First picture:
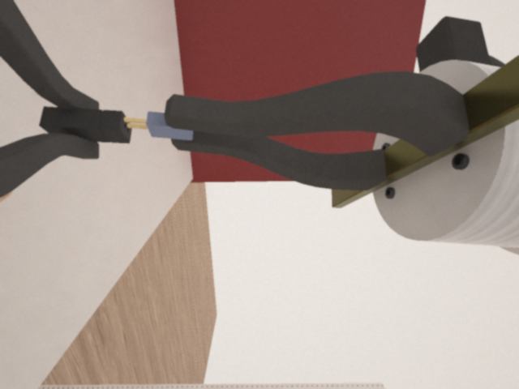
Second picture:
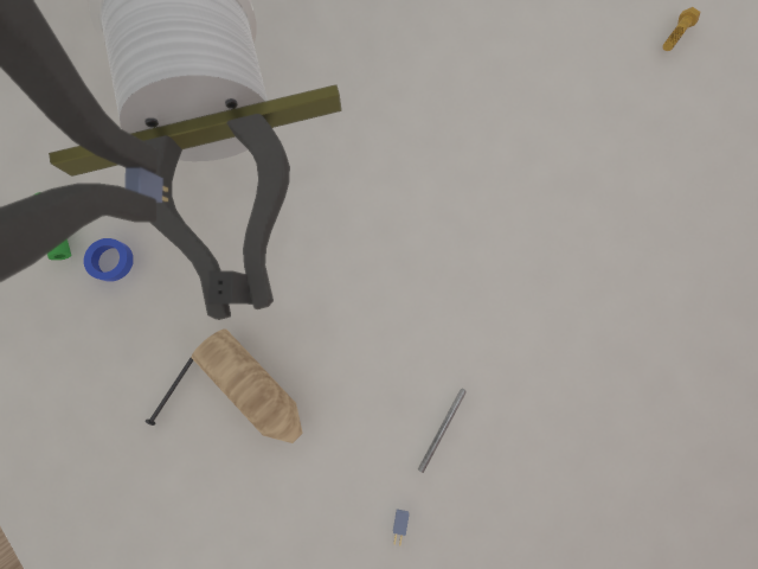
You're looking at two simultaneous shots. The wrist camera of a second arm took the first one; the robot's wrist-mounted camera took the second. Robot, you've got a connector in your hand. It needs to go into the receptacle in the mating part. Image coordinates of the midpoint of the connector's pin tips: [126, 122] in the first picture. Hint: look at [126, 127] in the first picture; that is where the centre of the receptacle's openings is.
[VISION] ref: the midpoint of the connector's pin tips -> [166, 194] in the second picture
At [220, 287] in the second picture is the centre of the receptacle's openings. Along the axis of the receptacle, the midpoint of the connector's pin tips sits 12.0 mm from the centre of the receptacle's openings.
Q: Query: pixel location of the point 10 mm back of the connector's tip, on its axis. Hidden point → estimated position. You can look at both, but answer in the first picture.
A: [160, 125]

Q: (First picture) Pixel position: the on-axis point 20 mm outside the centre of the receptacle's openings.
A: [175, 130]

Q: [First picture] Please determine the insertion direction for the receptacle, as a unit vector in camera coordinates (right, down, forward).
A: [-0.99, -0.03, -0.10]

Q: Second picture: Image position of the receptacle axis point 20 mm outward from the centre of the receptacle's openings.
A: [196, 284]

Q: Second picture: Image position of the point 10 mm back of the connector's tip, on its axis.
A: [150, 188]

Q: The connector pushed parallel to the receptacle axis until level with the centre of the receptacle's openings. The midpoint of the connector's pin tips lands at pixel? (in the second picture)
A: [183, 203]

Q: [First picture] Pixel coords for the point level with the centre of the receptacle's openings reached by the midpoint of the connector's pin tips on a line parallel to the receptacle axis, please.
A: [84, 120]

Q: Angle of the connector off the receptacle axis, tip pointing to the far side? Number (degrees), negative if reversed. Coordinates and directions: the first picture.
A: -3

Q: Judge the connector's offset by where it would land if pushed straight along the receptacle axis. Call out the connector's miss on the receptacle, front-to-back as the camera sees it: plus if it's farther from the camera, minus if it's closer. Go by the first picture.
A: -34.3 mm

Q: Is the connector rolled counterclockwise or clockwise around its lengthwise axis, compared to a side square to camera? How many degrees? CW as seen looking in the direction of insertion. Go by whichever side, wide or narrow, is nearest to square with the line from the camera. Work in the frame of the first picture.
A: Can't tell exactly from this view: probably between 32 degrees clockwise and 1 degree clockwise. A closer look or another angle would help.

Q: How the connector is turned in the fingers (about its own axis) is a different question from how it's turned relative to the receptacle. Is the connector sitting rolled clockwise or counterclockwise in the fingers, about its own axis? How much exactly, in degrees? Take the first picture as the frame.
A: 0 degrees
